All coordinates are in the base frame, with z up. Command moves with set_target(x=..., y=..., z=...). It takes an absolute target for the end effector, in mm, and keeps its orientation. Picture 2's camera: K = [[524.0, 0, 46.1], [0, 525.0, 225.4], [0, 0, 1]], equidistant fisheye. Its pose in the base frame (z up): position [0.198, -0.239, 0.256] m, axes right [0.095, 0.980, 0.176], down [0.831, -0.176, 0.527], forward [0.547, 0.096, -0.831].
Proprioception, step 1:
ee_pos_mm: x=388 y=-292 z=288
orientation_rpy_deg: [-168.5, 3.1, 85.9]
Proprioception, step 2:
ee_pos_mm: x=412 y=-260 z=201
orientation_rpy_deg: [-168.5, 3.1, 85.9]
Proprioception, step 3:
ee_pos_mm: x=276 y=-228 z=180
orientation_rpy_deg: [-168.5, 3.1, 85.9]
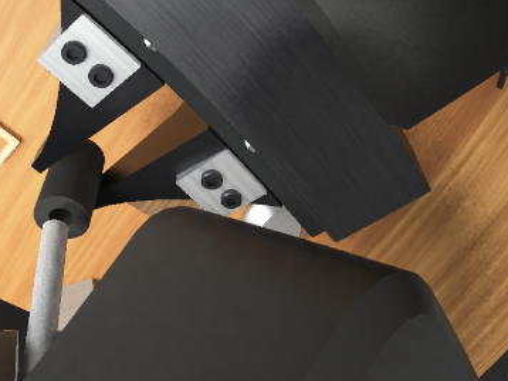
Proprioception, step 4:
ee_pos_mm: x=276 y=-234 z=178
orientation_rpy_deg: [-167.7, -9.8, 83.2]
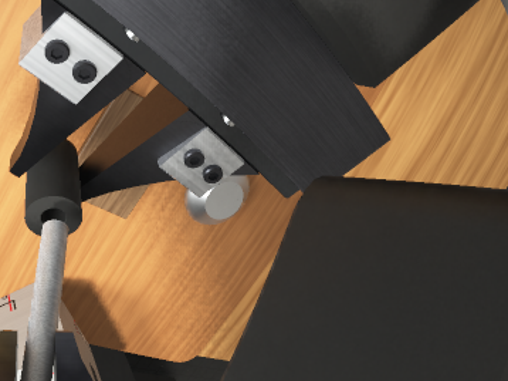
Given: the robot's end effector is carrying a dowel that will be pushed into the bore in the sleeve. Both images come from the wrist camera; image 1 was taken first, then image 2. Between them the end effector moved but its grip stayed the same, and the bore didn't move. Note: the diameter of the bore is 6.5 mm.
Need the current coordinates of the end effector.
x=276 y=-234 z=178

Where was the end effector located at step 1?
x=388 y=-292 z=288
